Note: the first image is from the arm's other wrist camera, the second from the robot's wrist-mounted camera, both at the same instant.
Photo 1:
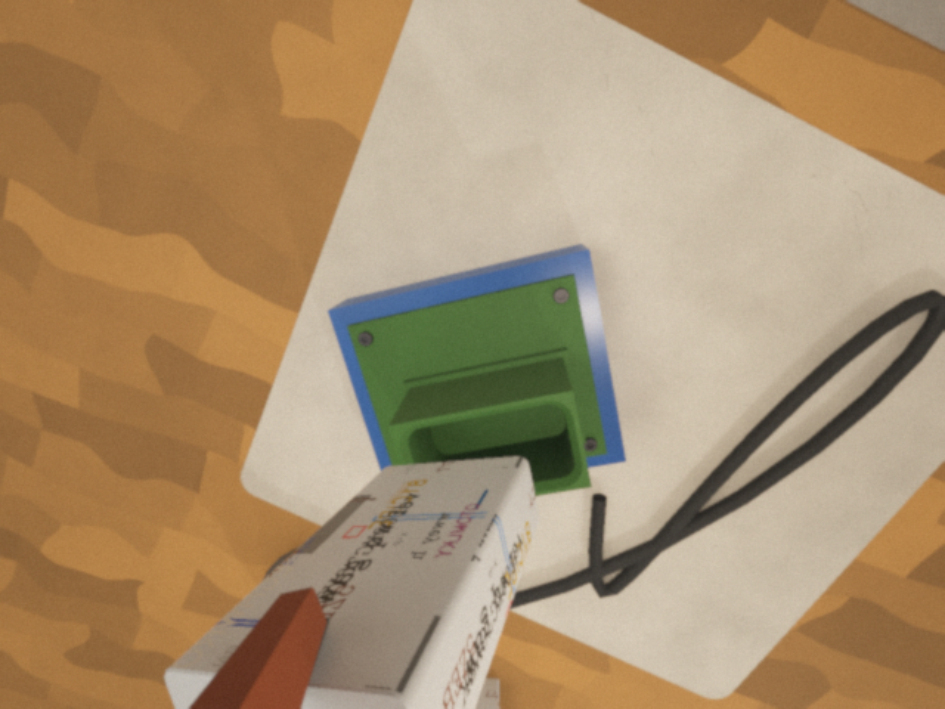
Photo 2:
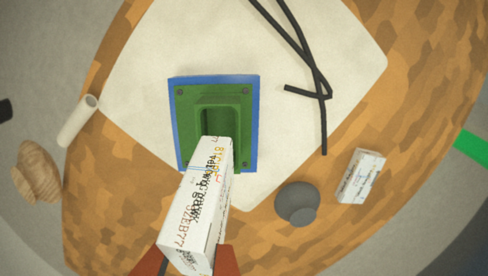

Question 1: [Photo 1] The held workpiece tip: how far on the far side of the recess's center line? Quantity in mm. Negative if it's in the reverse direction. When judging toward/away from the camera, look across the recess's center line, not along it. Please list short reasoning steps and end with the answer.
Photo 1: tip at (458, 494), recess at (490, 456)
Photo 2: tip at (218, 162), recess at (218, 141)
Let g be the gap along the axis, d the offset away from photo 1's camera, and s the offset to the right in photo 1
s ≈ -7.3 mm
In photo 1 it looks 10.6 mm out along the axis: 0.49 g + 0.87 d + 0.04 s = 10.6
In photo 2 it looks 3.5 mm across the axis (right is positive): 0.99 d + 0.1 s = 3.5
Solving: g = 14.6 mm, d = 4.3 mm
=> 4.3

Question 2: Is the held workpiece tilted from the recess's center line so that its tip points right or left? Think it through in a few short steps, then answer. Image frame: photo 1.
Tip at (458, 494)
50 mm back along its center line: (359, 637)
If it were straight, that would be at (425, 662)
The difference has a component of 69.7 px left
At about 5.85 px/mm, that's 69.7 / 5.85 = 11.9 mm
Its tail end leans asin(11.9 / 50) = 14° that way, so its tip points right
=> right
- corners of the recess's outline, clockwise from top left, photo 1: (402, 434), (562, 404), (578, 479), (424, 504)
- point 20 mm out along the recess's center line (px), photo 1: (486, 496)
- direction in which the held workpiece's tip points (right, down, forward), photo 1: [0.31, -0.23, 0.92]
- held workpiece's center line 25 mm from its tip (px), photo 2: (210, 192)
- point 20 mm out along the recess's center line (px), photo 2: (215, 155)
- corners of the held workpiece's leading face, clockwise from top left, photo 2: (200, 135), (232, 137), (234, 185), (208, 182)
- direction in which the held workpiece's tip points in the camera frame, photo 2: [0.10, -0.56, 0.82]
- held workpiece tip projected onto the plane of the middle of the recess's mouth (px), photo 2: (220, 152)
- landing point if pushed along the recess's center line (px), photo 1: (463, 465)

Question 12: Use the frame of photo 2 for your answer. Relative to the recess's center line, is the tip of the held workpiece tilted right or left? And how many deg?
3° right

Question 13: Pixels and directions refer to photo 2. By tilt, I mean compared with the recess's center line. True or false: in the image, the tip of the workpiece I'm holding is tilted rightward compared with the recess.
True
